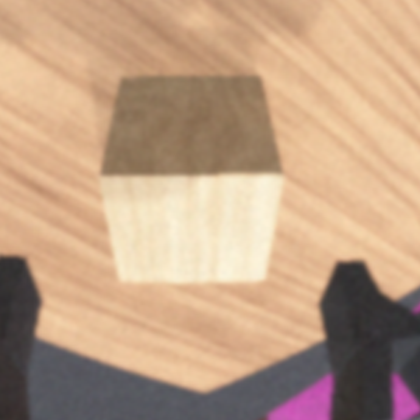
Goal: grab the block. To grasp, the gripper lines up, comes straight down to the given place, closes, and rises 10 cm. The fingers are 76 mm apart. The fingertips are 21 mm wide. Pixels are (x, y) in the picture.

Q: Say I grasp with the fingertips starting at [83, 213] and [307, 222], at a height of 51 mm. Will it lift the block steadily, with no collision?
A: Yes
